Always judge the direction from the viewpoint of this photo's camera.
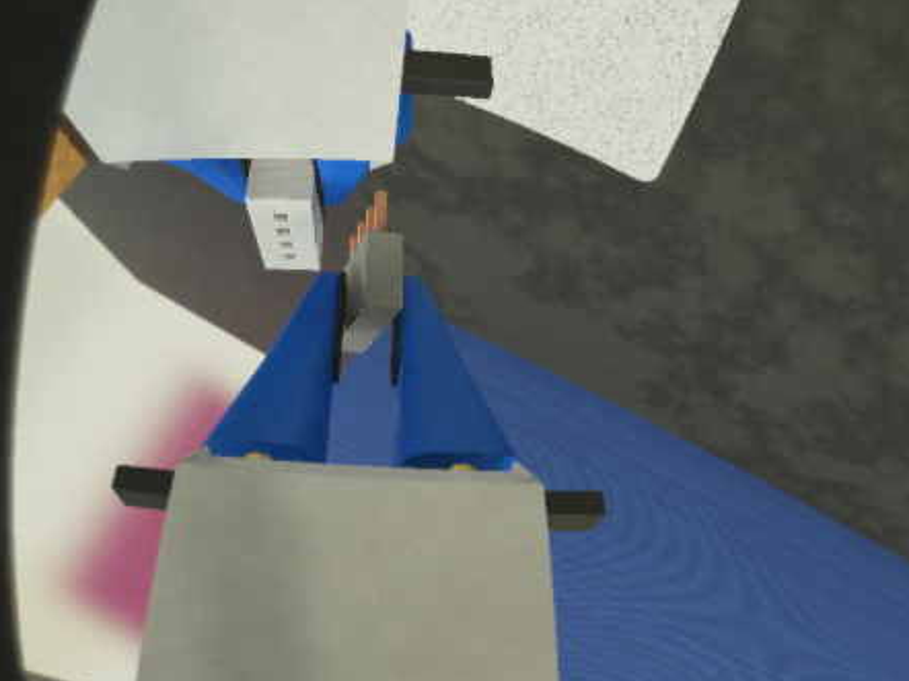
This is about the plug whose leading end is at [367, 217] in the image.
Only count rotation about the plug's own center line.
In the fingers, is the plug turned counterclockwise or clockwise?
clockwise

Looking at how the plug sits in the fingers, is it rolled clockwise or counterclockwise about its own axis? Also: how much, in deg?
clockwise, 15°
